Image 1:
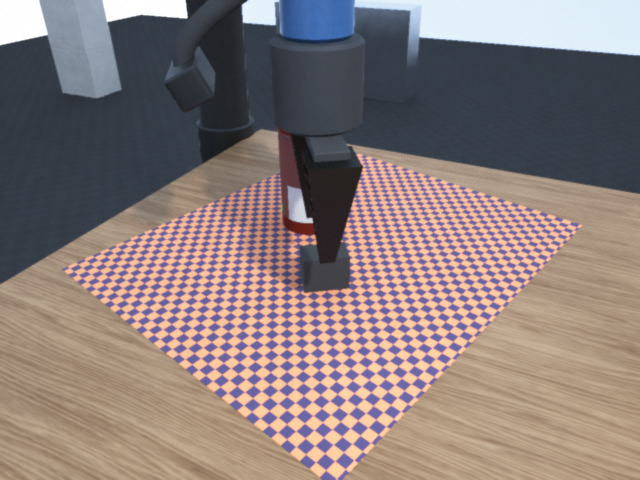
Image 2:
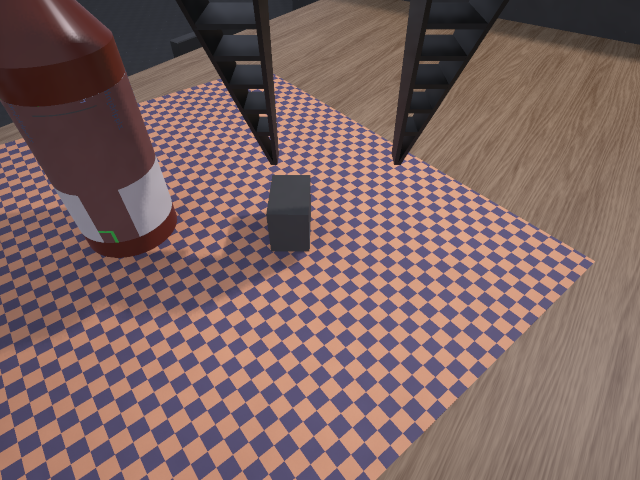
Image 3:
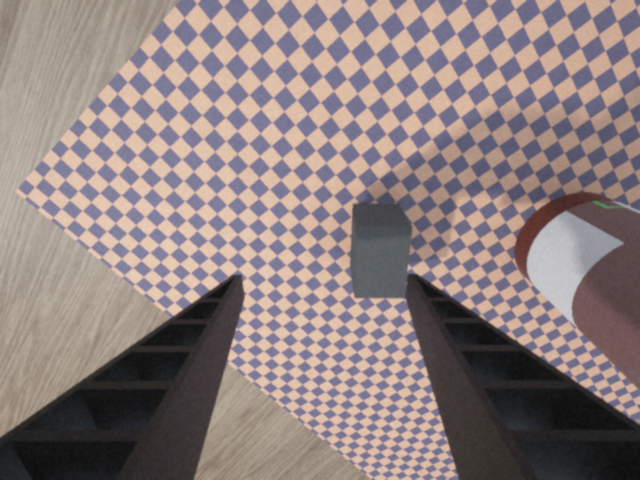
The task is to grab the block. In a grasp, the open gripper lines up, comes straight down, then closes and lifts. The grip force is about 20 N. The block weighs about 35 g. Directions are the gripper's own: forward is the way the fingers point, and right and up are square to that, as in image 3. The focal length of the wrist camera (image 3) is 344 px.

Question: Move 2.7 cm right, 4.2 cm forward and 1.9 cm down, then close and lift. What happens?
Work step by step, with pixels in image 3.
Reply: Open fingertips: (312, 273) and (435, 272)
Their height above the table: 2.6 cm
Way in: clear.
The fingers overlap it by 0.9 cm from their tips.
Width at the pads: 2.6 cm
Once gripped, the pads press on it head-on.
Weight: about 35 g
Center of mass: (377, 249), 1.0 cm horizontally from the middle of where it's gripped
The pads can hold that.
Answer: It's held firmly, and lifts cleanly.

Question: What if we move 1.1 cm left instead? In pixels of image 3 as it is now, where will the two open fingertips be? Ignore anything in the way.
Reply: (217, 286) and (380, 285)

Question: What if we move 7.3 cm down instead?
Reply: (258, 407) and (392, 407)

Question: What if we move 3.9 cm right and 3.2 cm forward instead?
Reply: (334, 251) and (470, 250)

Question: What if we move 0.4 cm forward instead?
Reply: (245, 281) and (404, 280)
